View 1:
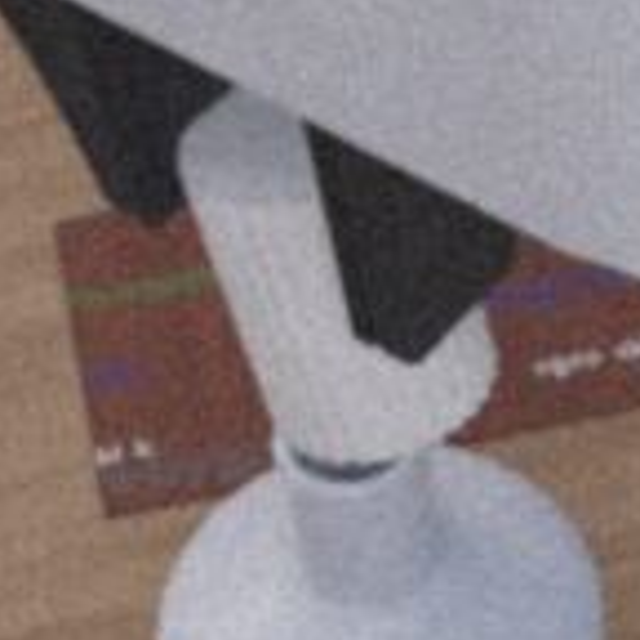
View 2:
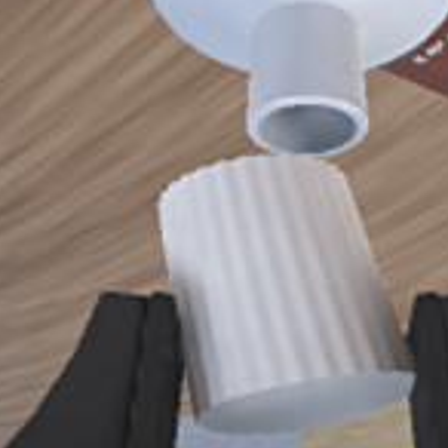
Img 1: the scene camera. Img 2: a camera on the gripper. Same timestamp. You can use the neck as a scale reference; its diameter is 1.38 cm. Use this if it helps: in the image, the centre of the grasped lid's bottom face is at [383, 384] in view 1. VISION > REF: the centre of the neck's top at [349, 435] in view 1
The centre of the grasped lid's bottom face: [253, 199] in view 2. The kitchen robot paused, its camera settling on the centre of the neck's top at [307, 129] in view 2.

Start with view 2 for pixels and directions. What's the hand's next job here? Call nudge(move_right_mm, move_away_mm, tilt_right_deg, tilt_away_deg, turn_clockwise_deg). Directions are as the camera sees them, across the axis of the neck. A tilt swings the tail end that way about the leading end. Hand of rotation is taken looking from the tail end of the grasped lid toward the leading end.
nudge(5.7, 0.2, -12, -1, 0)
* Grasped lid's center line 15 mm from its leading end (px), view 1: [337, 246]
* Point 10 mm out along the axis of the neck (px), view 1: [336, 359]
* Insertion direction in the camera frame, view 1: [0.03, 0.58, 0.82]
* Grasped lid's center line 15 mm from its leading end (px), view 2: [282, 310]
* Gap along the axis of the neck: 10.7 mm
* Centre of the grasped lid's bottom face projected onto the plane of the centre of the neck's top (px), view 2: [256, 128]
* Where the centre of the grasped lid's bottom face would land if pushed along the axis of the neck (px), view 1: [396, 465]
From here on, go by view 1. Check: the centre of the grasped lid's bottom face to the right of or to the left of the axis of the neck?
Right
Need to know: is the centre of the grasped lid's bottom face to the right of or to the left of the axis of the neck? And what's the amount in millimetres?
3.7 mm right
